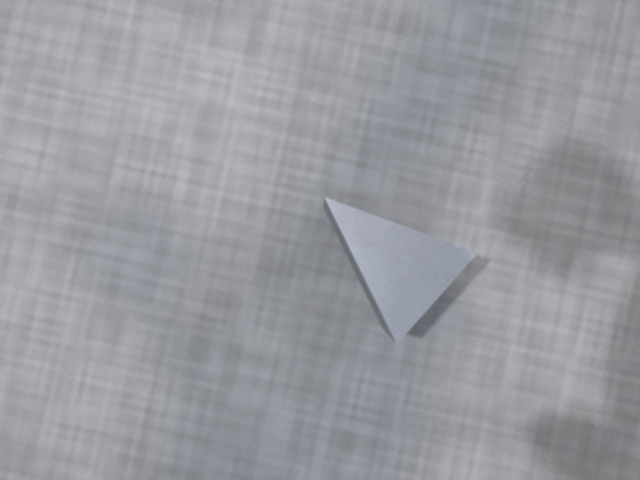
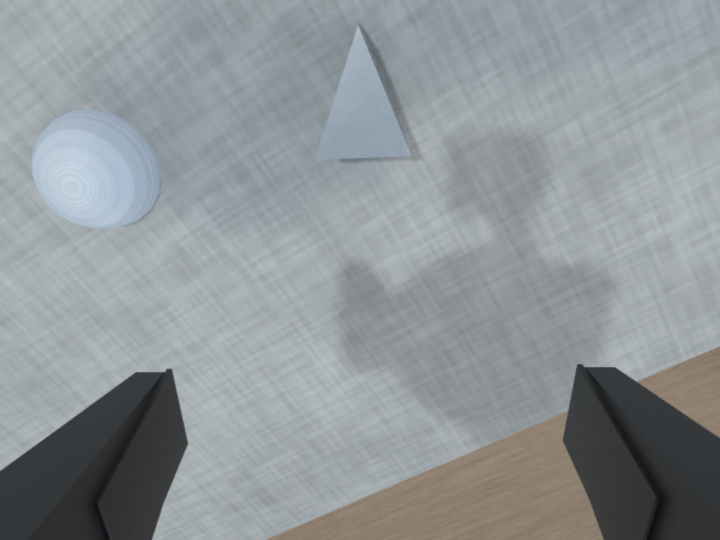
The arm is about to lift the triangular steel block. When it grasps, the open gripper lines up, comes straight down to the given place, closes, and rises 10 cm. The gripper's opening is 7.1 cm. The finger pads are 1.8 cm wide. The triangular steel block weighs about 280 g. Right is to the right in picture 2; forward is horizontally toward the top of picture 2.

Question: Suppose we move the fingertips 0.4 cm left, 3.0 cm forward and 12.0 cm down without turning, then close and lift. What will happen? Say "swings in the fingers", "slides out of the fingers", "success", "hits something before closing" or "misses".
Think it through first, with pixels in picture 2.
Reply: Open fingertips: (262, 120) and (459, 115)
Their height above the table: 4.6 cm
Way in: clear.
Between the pads: nothing. They close 0.3 cm short of it.
Answer: misses

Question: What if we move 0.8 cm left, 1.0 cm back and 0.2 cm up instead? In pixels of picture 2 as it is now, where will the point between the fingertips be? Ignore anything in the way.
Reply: (332, 456)

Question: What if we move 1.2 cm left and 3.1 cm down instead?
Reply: (319, 317)

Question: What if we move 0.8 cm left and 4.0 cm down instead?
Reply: (341, 298)

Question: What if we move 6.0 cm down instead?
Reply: (369, 265)

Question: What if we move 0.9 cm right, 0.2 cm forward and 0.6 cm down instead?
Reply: (421, 379)

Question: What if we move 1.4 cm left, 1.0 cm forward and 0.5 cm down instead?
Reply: (298, 343)

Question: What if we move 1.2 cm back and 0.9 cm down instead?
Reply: (372, 419)
